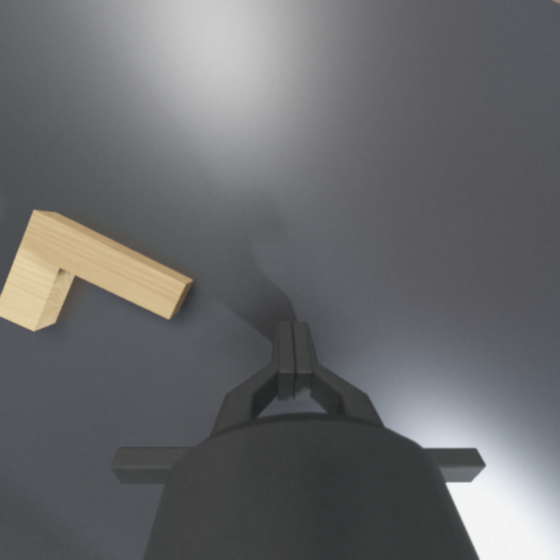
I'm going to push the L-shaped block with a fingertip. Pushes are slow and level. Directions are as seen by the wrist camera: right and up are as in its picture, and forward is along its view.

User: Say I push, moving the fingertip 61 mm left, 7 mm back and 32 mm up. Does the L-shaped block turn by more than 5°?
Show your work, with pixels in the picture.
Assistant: The push goes from (291, 335) to (165, 270).
In the picture, it goes mostly left.
The center of mass is at (88, 272).
The push's line passes above the center of mass.
Pushing left, above the center of mass, turns it counterclockwise.
Answer: Yes

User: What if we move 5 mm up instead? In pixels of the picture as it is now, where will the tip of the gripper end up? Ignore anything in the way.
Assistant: (291, 325)
